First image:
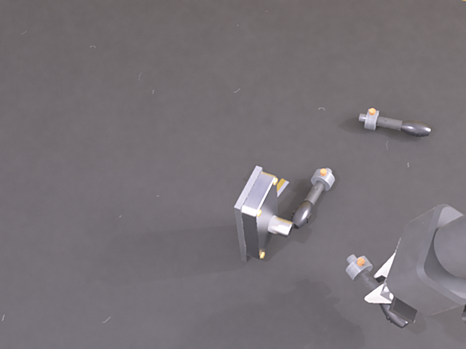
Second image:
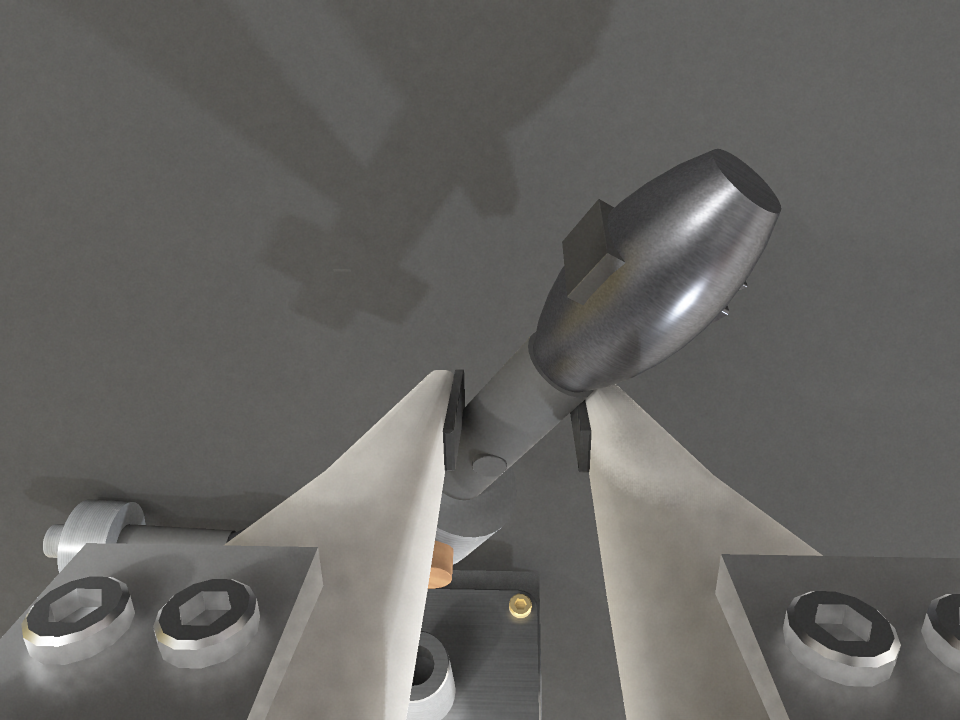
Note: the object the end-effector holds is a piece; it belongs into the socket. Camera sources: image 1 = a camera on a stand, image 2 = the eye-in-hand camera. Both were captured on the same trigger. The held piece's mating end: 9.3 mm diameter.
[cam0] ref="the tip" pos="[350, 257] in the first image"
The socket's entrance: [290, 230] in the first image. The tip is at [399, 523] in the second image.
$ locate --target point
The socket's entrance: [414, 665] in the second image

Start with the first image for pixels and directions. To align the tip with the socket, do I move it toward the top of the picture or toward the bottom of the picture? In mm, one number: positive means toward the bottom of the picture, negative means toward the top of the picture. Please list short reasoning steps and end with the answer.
Tip at [350, 257], socket at [290, 230]
Gap along the axis ≈ 65.9 mm
Pushed straight in, it lands at [289, 235]
Its miss has a component of 5.3 px toward the bottom of the picture
Scale that way ≈ 0.96 px/mm
Offset = 5.3 / 0.96 = 5.5 mm
=> -5.5
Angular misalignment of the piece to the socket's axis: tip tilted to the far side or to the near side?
far side
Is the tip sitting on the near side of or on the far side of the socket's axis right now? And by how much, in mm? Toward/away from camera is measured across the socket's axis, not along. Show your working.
The first image: tip at [350, 257], socket at [290, 230]
The second image: tip at [399, 523], socket at [414, 665]
Let g be the gap along the axis, d the offset away from the first image's camera, and s the offset downward in the first image
s ≈ 5.5 mm
In the first image it looks 65.0 mm out along the axis: 0.98 g + 0.19 d = 65.0
In the second image it looks 23.4 mm out along the axis: 0.32 g + 0.94 d + 0.06 s = 23.4
Solving: g = 65.9 mm, d = 2.1 mm
=> 2.1 mm to the far side
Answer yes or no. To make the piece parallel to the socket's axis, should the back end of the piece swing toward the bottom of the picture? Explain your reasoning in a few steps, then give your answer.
Tip at [350, 257]
50 mm back along its center line: [382, 296]
If it were straight, that would be at [398, 275]
The difference has a component of 25.8 px toward the bottom of the picture
At about 1.03 px/mm, that's 25.8 / 1.03 = 25.0 mm
Its back end leans asin(25.0 / 50) = 30° that way, so its tip points toward the top of the picture
=> no
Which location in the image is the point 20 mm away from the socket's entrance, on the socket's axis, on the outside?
[309, 236]
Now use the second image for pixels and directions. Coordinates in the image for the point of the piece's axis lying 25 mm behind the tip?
[468, 455]
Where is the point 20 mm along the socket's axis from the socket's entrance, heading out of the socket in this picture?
[405, 636]
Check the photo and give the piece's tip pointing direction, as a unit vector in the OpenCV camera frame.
[-0.51, 0.59, 0.63]
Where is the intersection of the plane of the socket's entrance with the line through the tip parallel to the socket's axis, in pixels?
[432, 648]
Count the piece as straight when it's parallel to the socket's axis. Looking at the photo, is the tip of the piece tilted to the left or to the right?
To the left.
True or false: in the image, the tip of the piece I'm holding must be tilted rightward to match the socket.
True
